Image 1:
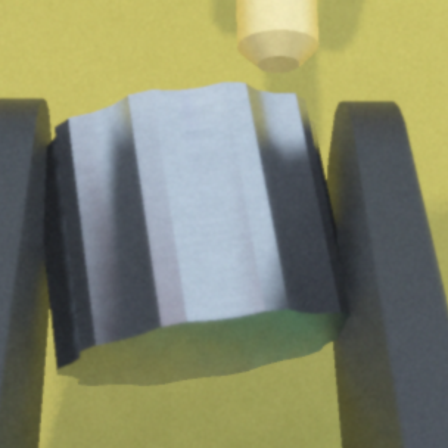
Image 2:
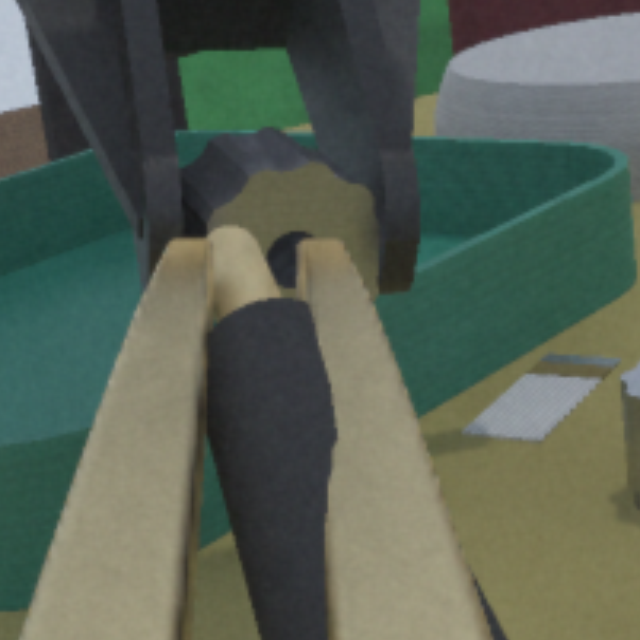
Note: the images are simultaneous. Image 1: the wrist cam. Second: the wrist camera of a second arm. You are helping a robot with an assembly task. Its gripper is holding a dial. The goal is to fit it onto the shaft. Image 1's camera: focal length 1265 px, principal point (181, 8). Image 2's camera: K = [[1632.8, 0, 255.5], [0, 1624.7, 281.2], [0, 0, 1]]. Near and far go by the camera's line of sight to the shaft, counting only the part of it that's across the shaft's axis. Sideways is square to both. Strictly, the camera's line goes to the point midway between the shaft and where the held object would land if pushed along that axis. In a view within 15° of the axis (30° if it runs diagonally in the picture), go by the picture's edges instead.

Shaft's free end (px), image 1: (278, 64)
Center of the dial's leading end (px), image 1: (175, 141)
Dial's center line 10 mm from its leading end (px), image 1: (194, 259)
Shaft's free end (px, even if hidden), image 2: (227, 250)
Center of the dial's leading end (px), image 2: (294, 259)
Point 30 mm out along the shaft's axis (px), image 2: (198, 177)
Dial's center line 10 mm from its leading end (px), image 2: (268, 234)
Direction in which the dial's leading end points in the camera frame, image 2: [0.29, 0.32, -0.90]
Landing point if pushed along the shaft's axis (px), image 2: (302, 275)
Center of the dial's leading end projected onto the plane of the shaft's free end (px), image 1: (175, 79)
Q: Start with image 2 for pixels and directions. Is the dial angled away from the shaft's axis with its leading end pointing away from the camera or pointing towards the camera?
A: Away
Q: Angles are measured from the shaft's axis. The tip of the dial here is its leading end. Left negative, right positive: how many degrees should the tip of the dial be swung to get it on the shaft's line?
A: -8.2°
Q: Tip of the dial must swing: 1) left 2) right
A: 1
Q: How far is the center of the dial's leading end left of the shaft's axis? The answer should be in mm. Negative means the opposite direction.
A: -6
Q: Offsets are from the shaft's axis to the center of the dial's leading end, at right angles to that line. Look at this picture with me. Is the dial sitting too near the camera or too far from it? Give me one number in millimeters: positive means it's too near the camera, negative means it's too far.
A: -6 mm
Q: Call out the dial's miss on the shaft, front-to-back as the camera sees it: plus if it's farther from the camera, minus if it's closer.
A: +6 mm
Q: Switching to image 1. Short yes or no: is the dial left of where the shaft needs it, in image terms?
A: Yes
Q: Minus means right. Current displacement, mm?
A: 9 mm
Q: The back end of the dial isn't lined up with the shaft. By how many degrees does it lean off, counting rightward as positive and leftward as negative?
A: +8.9°
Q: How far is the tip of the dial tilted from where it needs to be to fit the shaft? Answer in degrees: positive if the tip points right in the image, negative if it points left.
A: -8.9°
